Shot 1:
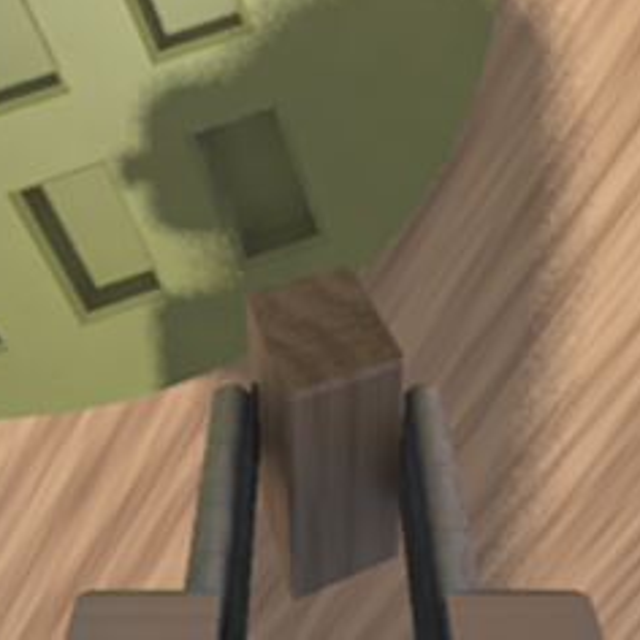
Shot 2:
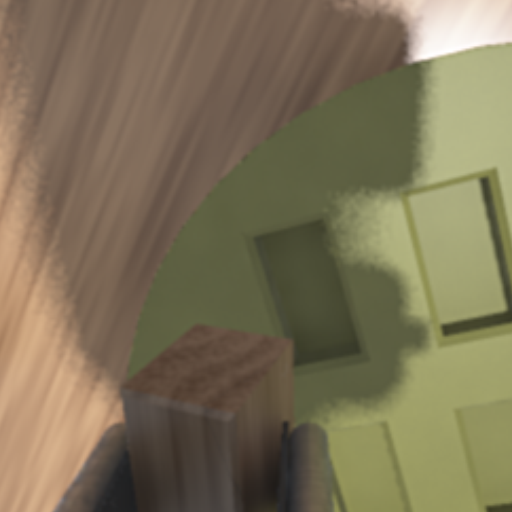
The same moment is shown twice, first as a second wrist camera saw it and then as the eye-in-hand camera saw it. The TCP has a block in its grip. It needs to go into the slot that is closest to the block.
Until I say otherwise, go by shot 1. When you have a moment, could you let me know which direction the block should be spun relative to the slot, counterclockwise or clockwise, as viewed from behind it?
Counterclockwise
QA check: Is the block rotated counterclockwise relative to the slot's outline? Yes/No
No
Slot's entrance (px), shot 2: [307, 298]
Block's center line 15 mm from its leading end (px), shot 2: [207, 485]
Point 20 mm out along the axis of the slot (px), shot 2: [297, 328]
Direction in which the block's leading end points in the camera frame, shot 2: [0.34, -0.29, 0.89]
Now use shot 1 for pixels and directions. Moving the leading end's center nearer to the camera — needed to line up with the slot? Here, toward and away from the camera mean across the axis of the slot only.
No
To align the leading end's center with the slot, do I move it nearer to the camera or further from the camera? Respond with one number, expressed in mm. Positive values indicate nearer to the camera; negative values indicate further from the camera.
-3.2
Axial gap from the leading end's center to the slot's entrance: 54.4 mm
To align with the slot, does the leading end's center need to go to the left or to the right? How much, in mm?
Left, 3.8 mm
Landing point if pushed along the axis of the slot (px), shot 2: [294, 309]
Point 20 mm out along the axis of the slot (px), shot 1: [265, 247]
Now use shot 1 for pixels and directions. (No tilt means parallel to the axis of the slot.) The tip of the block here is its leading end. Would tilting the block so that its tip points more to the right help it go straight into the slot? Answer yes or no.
yes
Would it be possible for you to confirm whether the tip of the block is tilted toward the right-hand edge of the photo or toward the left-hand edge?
It is tilted toward the left-hand edge.
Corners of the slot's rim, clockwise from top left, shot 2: [251, 238], [322, 220], [361, 356], [293, 370]
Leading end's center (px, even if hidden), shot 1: [299, 368]
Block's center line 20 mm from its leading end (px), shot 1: [344, 476]
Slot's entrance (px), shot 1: [259, 191]
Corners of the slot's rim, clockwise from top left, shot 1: [192, 138], [274, 111], [320, 240], [246, 265]
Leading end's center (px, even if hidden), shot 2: [250, 424]
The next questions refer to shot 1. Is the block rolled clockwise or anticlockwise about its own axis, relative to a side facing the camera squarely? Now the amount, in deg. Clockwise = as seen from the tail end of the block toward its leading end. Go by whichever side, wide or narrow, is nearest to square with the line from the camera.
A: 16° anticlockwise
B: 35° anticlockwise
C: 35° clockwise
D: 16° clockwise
D
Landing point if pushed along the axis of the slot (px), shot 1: [273, 178]
